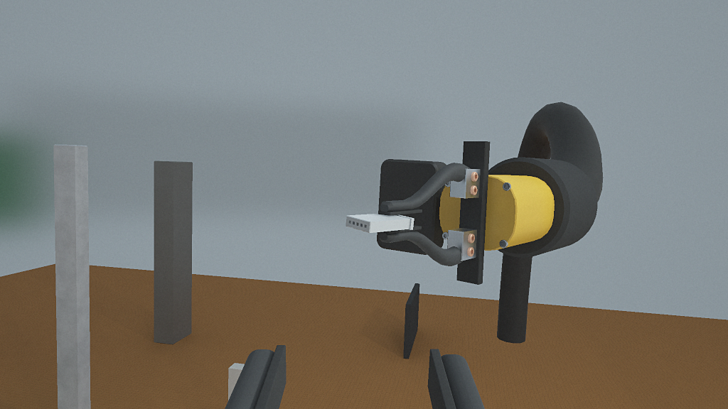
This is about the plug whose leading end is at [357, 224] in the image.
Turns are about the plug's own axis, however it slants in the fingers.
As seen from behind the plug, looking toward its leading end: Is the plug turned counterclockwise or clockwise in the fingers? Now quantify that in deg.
counterclockwise, 5°

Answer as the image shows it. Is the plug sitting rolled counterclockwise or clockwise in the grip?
clockwise

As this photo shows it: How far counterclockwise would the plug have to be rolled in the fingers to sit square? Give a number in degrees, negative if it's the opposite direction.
5
